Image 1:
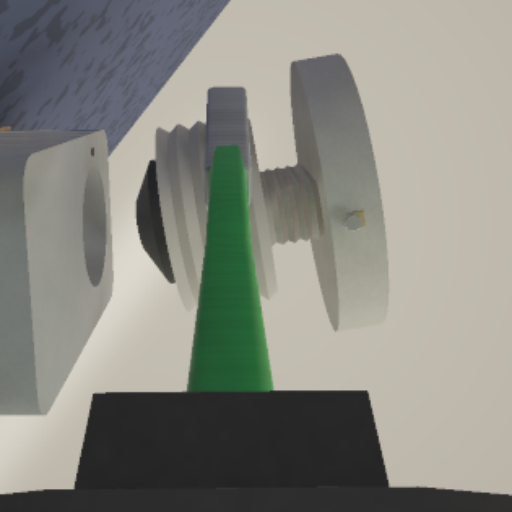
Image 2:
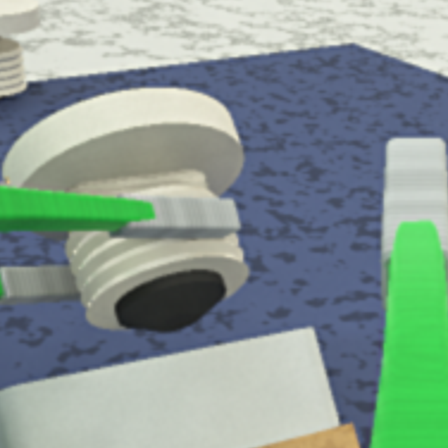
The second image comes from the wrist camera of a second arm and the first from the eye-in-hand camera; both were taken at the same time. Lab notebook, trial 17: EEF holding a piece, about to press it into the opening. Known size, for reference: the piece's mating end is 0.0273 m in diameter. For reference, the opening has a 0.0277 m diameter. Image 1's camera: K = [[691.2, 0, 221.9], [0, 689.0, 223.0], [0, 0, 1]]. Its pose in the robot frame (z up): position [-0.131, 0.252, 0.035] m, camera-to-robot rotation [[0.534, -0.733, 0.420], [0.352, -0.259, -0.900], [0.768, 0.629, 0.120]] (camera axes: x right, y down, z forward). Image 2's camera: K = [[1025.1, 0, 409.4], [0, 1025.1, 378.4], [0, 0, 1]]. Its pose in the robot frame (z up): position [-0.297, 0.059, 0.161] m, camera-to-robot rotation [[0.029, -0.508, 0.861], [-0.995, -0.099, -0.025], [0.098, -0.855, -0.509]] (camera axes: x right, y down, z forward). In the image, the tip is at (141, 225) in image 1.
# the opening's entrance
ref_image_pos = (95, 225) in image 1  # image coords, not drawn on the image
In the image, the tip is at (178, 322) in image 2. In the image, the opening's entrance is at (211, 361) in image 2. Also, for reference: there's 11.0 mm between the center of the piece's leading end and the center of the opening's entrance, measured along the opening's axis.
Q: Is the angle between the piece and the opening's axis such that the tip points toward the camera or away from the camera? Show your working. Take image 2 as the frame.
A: Tip at (178, 322)
30 mm back along its center line: (141, 213)
If it were straight, that would be at (147, 205)
The difference has a component of 5.0 px away from the camera
At about 1.18 px/mm, that's 5.0 / 1.18 = 4.2 mm
Its back end leans asin(4.2 / 30) = 8° that way, so its tip points toward the camera
Answer: toward
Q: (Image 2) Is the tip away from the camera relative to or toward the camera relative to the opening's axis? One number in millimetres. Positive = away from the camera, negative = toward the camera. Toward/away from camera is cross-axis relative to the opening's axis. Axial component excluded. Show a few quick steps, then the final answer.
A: Image 2: tip at (178, 322), opening at (211, 361)
Image 1: tip at (141, 225), opening at (95, 225)
Let g be the gap along the axis, d the offset away from image 2's camera, and s the offset to the right in image 2
s ≈ -5.1 mm
In image 2 it looks 11.0 mm out along the axis: 0.99 g - 0.13 d = 11.0
In image 1 it looks 0.0 mm across the axis (down is positive): -0.99 d + 0.14 s = 0.0
Solving: g = 11.0 mm, d = -0.7 mm
Answer: -0.7
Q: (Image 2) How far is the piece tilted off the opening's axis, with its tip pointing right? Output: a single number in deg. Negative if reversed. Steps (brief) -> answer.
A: Tip at (178, 322)
30 mm back along its center line: (141, 213)
If it were straight, that would be at (147, 205)
The difference has a component of 7.8 px left
At about 4.14 px/mm, that's 7.8 / 4.14 = 1.9 mm
Its back end leans asin(1.9 / 30) = 4° that way, so its tip points right
Answer: 4
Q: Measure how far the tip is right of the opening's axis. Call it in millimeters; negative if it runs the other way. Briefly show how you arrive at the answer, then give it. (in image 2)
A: Tip at (178, 322), opening at (211, 361)
Gap along the axis ≈ 11.0 mm
Pushed straight in, it lands at (190, 366)
Its miss has a component of 21.5 px left
Scale that way ≈ 4.19 px/mm
Offset = 21.5 / 4.19 = 5.1 mm
Answer: -5.1
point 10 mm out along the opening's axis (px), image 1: (139, 225)
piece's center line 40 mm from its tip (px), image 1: (323, 195)
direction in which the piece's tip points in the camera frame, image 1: [-0.99, 0.16, 0.05]
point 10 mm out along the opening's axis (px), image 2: (200, 322)
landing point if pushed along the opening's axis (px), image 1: (91, 225)
